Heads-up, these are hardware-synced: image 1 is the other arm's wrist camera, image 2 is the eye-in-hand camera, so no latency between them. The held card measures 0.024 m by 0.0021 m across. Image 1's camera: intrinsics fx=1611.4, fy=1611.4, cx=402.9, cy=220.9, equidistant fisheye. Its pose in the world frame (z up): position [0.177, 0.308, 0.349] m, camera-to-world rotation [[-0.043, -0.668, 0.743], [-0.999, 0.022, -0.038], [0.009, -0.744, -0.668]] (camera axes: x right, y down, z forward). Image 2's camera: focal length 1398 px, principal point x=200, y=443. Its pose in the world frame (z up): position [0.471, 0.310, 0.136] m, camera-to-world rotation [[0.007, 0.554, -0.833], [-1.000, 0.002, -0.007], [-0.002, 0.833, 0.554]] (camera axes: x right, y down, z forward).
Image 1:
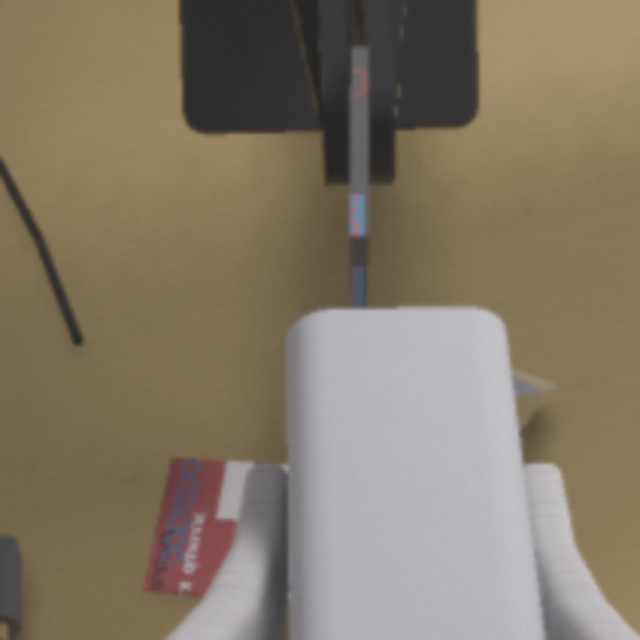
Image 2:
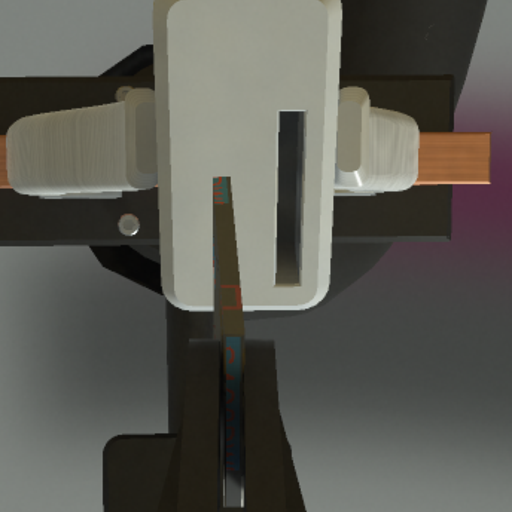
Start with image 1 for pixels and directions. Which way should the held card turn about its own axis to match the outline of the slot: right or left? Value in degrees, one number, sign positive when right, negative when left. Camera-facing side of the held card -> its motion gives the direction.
0

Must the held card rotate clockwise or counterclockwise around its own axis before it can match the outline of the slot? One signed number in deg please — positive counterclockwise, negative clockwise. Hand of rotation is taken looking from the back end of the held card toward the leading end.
0

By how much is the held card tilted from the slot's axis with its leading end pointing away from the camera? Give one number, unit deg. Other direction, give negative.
+5

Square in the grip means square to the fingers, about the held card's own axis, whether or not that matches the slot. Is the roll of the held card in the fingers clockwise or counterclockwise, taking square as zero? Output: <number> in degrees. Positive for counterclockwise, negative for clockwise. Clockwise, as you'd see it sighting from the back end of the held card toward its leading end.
0

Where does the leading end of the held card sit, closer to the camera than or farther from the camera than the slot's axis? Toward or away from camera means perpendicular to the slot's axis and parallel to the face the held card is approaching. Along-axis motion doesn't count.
Closer

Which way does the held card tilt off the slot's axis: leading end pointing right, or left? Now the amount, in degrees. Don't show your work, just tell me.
Left, 2 degrees

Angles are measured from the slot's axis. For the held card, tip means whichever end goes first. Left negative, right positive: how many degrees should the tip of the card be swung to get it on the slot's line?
2°
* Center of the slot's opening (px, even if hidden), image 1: x=443, y=402
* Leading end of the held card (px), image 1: x=358, y=300
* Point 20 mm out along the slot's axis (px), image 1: x=432, y=276
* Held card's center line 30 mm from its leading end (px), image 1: x=358, y=122
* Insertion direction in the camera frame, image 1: [0.05, 0.69, -0.72]
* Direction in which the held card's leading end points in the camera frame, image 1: [0.02, 0.75, -0.66]
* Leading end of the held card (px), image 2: x=221, y=261
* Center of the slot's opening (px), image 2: x=289, y=202
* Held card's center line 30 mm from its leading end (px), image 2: x=233, y=414
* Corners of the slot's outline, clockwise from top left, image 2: x=279, y=112, x=304, y=112, x=299, y=284, x=275, y=285
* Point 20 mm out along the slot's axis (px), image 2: x=297, y=274
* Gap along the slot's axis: 15.8 mm
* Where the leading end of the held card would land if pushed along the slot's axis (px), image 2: x=220, y=205
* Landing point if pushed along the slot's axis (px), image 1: x=363, y=402
